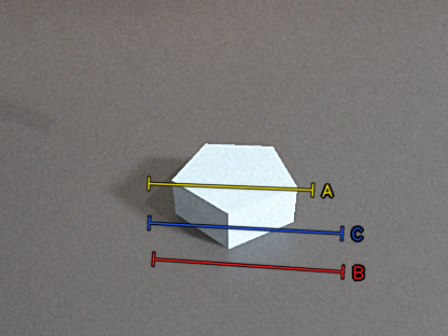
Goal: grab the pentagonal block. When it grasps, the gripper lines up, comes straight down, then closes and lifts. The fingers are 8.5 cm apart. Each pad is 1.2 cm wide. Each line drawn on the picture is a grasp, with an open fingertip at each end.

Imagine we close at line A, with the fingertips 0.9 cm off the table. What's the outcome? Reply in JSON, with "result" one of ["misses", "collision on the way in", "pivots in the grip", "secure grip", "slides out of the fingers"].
{"result": "secure grip"}
